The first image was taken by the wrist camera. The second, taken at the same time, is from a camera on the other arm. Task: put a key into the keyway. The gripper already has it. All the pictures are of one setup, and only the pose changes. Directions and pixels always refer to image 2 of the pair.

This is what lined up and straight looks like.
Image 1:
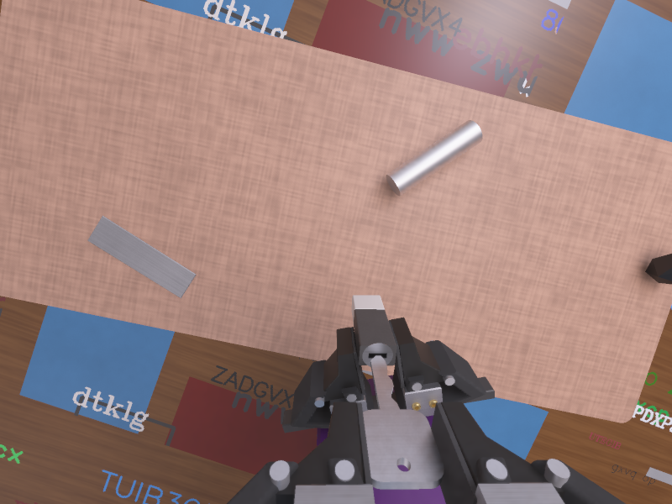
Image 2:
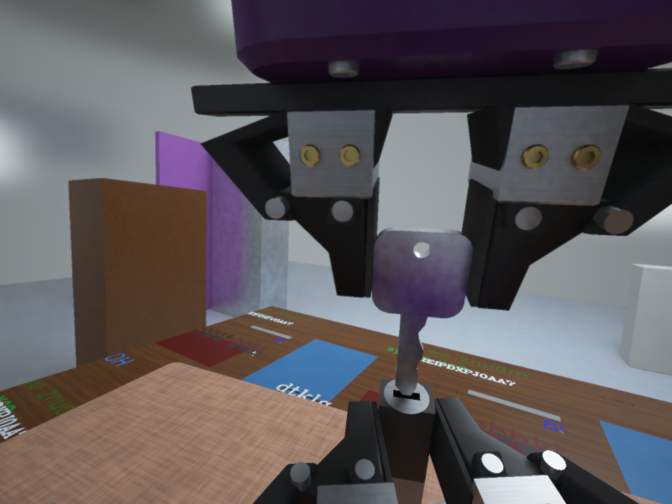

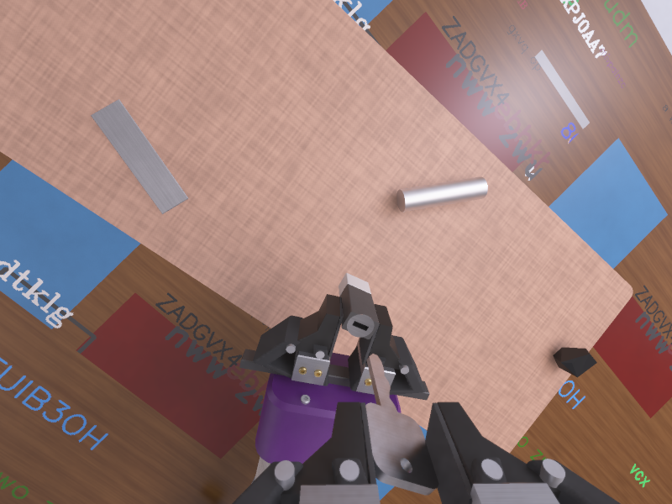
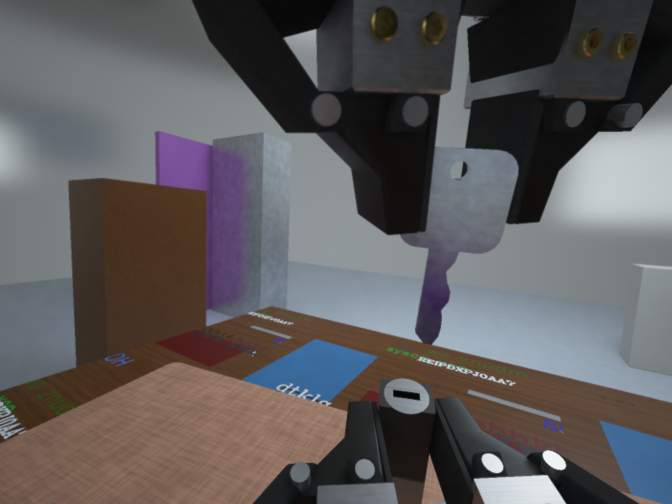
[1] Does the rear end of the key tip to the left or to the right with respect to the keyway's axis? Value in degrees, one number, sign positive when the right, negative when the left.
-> 3

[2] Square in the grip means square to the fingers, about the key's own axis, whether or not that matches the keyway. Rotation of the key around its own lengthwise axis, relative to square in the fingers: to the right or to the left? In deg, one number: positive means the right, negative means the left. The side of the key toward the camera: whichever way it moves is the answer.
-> -28
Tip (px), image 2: [427, 341]
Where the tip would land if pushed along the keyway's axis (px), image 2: [420, 396]

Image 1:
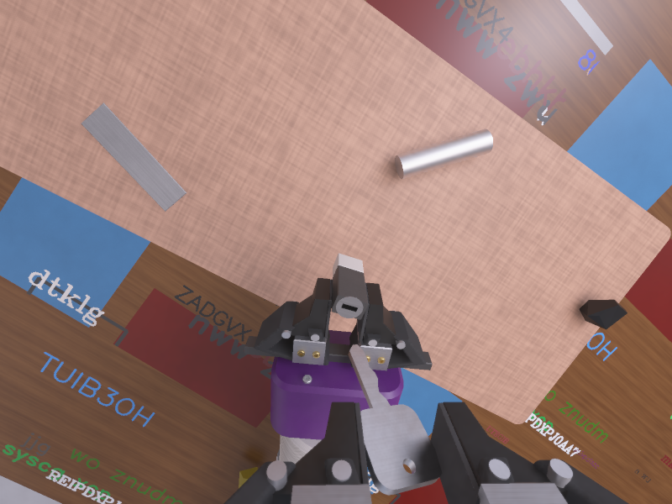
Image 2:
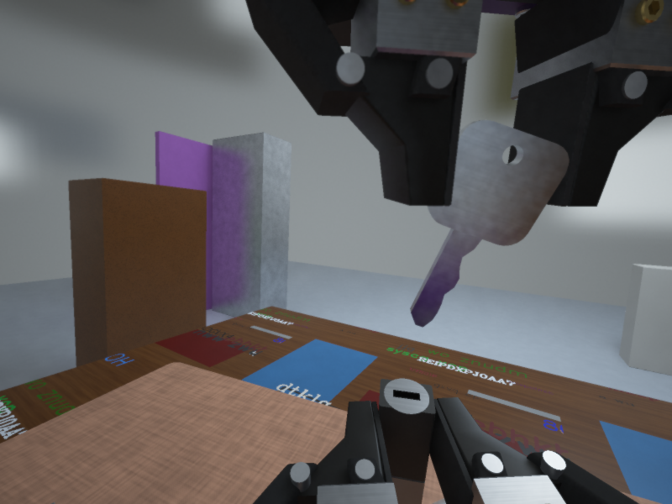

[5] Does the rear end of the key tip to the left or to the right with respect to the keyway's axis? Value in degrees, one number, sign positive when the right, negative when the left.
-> 18

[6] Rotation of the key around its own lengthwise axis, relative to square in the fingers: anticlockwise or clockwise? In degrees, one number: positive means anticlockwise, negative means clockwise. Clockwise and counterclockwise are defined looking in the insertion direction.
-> -15
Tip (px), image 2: [418, 323]
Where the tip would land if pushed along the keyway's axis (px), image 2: [410, 395]

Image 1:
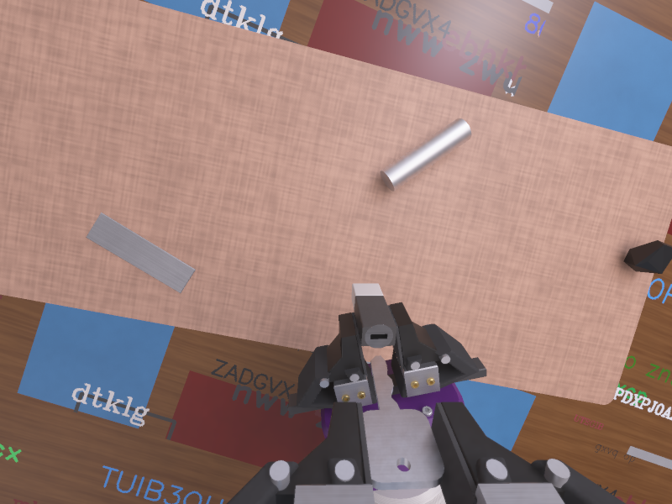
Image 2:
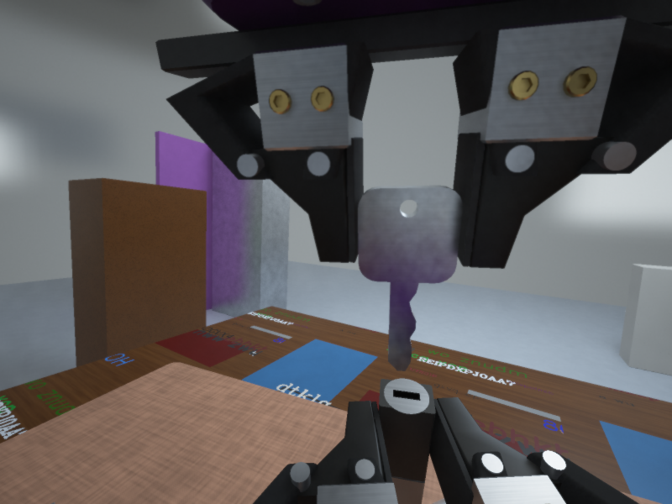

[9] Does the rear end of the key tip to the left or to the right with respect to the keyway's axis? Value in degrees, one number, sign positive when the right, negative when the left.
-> -2

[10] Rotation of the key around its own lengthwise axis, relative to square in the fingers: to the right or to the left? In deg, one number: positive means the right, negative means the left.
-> 2

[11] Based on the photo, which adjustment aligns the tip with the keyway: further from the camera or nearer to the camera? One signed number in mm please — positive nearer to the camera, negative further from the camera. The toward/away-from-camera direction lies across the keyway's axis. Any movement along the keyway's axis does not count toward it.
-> -2.3
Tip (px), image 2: [400, 368]
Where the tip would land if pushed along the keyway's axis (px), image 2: [398, 399]

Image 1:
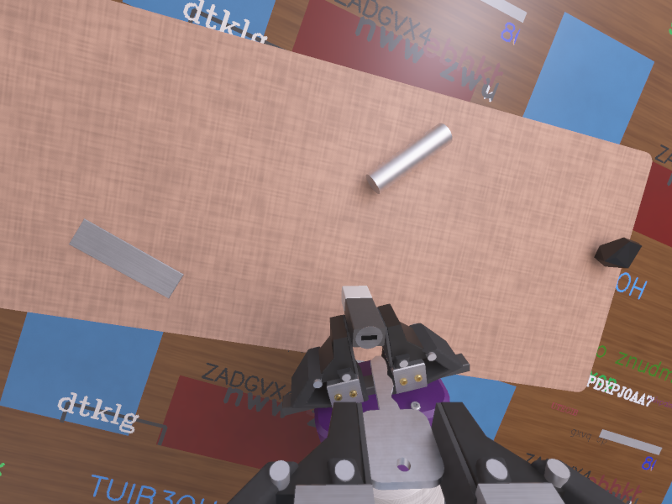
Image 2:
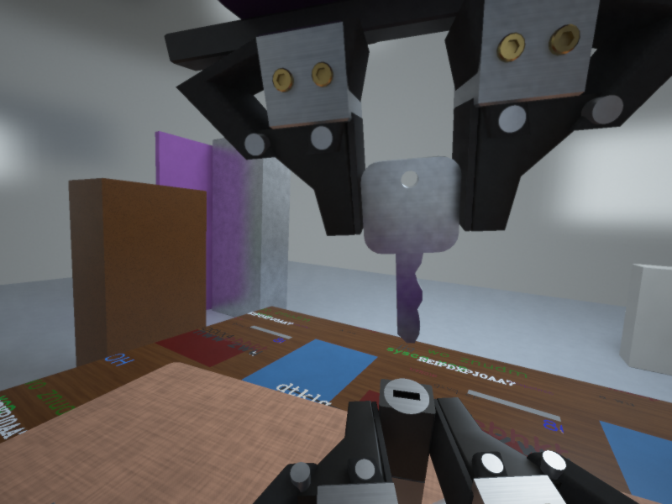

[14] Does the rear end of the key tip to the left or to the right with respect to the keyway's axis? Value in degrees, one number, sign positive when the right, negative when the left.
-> -5

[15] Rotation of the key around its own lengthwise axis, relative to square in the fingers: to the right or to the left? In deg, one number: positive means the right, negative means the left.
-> 2

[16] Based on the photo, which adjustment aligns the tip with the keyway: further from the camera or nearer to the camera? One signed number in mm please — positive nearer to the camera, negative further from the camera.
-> 3.0
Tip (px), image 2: [410, 340]
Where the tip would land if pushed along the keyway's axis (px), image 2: [405, 387]

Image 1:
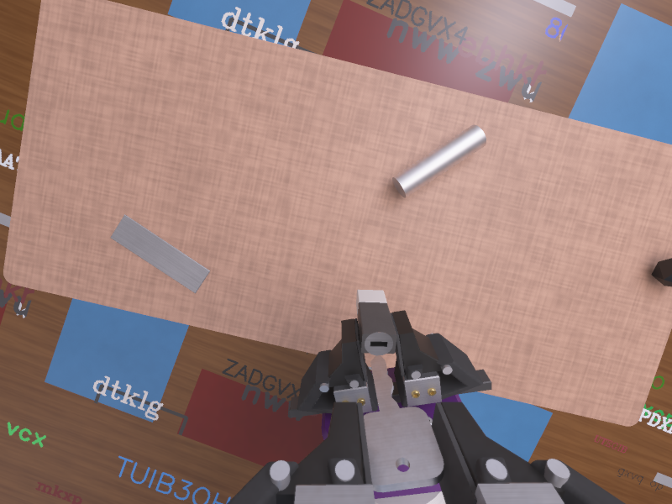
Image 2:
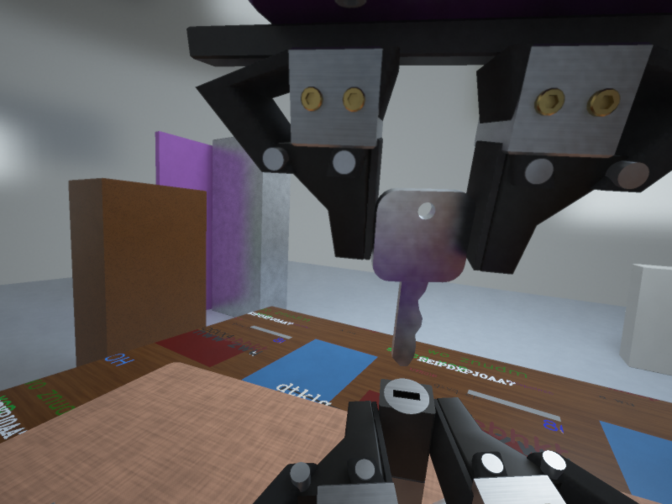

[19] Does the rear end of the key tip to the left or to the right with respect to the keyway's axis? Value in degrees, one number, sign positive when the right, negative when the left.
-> 2

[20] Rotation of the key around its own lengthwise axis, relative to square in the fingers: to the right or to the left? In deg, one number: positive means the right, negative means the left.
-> 11

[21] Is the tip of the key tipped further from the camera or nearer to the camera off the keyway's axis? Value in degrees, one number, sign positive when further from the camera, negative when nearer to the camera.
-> 0

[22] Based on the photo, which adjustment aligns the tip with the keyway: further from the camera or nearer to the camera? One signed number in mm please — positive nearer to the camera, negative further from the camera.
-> 0.9
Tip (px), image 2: [403, 363]
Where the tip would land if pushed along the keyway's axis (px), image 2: [400, 391]
